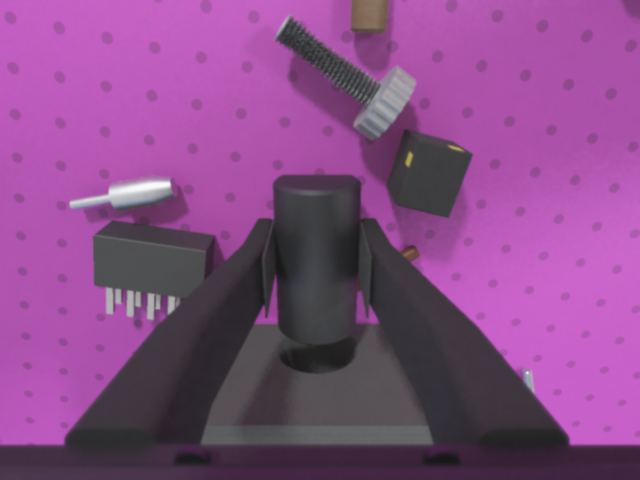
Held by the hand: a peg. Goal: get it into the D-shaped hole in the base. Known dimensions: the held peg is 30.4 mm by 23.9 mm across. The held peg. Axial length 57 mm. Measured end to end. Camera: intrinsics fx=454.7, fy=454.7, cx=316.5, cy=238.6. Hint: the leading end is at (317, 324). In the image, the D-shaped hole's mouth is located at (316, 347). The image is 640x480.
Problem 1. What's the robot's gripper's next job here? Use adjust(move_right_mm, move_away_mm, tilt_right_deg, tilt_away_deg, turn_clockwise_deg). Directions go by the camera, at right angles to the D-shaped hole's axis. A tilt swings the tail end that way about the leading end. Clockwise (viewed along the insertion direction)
adjust(-0.1, 0.0, 0, 0, 0)
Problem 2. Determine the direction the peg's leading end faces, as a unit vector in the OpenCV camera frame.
[0.00, 0.93, 0.37]
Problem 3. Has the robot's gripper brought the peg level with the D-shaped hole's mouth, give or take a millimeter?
No
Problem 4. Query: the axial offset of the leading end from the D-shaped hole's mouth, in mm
10.6 mm
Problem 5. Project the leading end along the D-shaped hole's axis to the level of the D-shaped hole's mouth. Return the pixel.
(317, 347)
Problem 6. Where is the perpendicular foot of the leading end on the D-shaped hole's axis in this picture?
(316, 324)
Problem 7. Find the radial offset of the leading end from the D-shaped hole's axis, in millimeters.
0.1 mm
